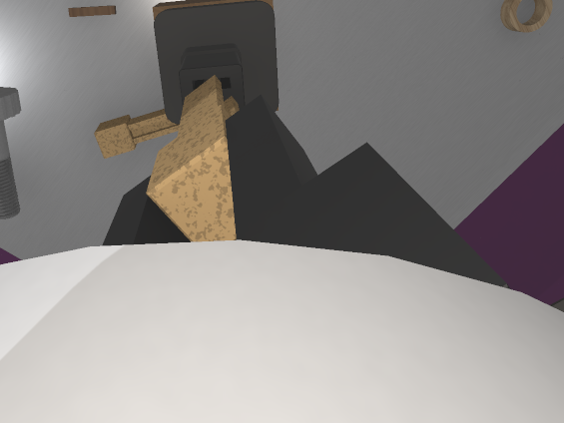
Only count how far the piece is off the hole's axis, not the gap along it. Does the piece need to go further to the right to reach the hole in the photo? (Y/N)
Y
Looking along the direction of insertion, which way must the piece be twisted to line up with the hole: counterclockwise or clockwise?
clockwise
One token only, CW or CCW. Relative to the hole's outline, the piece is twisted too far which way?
CCW
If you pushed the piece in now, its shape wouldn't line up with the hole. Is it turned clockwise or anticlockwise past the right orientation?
It's turned anticlockwise past it.
